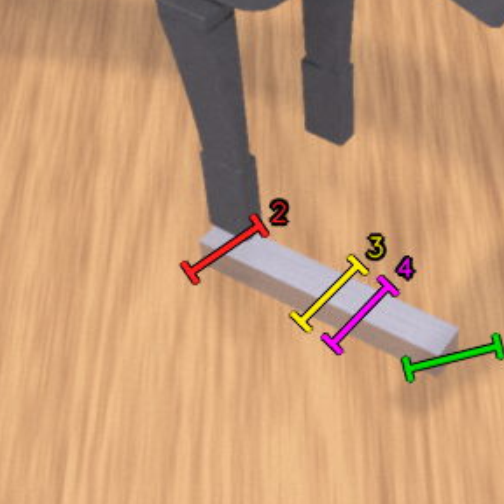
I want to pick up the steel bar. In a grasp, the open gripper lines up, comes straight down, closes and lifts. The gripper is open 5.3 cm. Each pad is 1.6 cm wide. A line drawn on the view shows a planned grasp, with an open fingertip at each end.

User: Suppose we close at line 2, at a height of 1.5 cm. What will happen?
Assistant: It swings in the fingers, since they grip too far from its center of mass.
